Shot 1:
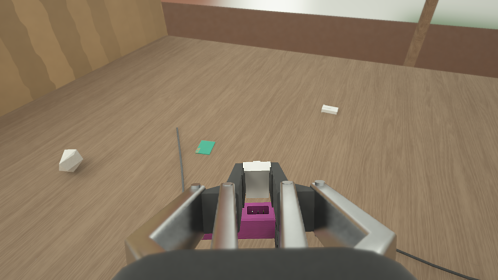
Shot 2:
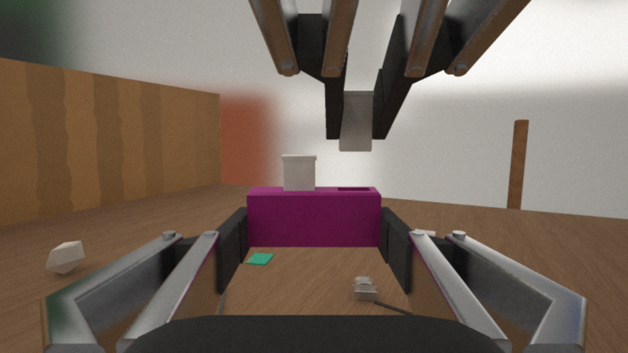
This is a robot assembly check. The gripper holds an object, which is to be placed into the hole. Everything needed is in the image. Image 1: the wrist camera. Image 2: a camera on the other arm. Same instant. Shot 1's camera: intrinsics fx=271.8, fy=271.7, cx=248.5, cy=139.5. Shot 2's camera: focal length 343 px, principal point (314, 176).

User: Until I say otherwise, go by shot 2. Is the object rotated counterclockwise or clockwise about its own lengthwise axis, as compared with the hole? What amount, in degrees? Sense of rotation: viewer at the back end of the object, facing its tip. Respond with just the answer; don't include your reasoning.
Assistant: 0°
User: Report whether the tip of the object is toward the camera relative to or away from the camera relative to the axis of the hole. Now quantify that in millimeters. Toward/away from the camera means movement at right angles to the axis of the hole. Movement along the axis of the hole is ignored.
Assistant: 0.0 mm
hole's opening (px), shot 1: (257, 210)
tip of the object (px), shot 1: (257, 194)
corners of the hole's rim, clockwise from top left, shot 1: (246, 206), (268, 205), (269, 214), (246, 214)
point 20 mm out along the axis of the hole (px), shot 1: (257, 193)
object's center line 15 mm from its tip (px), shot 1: (257, 180)
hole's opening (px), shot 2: (353, 189)
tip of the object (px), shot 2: (354, 150)
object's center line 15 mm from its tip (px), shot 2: (355, 119)
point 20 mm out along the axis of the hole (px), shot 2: (354, 149)
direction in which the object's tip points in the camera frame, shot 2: [0.00, 0.98, 0.19]
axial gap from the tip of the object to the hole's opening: 19.4 mm
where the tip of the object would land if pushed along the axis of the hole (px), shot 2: (354, 189)
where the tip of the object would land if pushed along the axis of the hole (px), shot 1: (257, 210)
